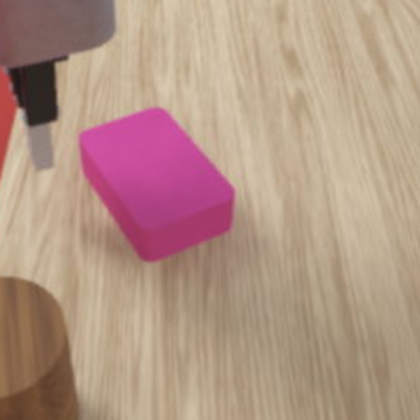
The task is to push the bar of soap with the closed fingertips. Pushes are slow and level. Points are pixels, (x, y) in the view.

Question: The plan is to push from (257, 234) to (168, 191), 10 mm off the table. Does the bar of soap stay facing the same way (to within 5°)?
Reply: Yes.
